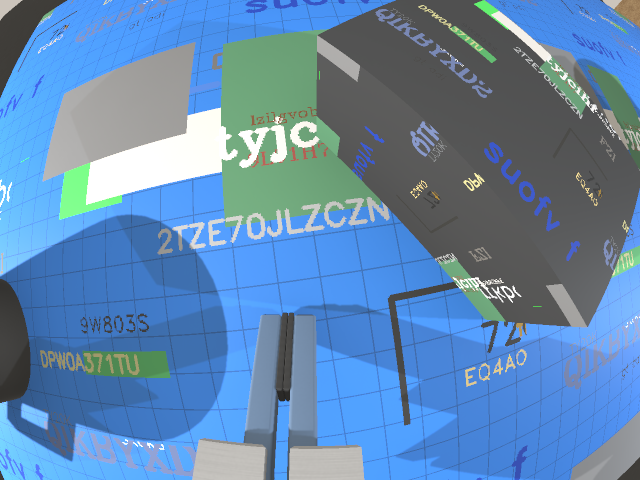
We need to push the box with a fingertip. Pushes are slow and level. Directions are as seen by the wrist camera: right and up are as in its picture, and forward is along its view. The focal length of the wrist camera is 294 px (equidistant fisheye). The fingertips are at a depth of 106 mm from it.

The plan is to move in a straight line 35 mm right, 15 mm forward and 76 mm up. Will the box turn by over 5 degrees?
Yes
